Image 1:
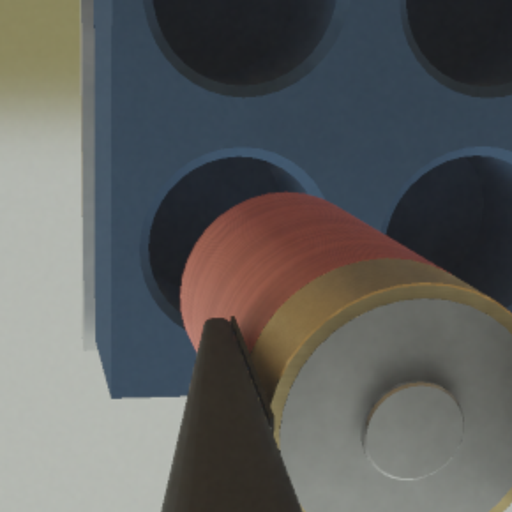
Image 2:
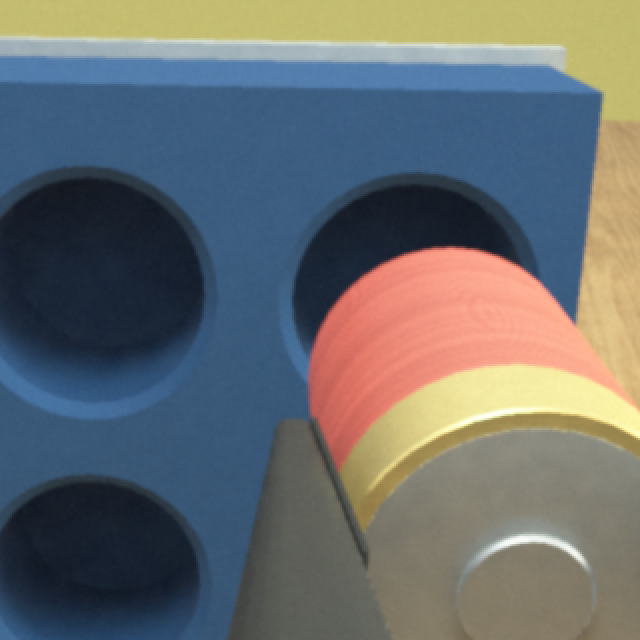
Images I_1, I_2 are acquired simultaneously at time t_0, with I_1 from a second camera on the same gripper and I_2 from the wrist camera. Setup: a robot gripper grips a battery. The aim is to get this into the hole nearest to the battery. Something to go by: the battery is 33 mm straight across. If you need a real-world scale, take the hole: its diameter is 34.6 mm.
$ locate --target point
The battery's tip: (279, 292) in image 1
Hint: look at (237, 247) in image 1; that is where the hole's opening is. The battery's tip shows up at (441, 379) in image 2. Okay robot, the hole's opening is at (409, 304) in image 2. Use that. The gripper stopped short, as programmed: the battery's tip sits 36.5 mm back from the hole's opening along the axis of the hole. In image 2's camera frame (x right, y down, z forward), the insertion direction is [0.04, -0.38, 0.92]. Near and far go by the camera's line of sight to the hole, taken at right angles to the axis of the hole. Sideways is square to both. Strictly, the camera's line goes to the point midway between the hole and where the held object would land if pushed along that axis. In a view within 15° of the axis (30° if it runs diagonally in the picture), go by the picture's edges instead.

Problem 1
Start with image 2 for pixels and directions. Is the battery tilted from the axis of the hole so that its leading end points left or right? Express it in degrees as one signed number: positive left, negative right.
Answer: 0
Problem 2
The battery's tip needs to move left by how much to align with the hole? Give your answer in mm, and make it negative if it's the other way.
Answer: 0
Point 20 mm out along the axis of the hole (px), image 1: (260, 271)
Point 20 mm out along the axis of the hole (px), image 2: (423, 341)
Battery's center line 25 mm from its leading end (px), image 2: (467, 448)
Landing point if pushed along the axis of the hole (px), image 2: (412, 306)
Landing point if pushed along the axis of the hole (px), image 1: (235, 246)
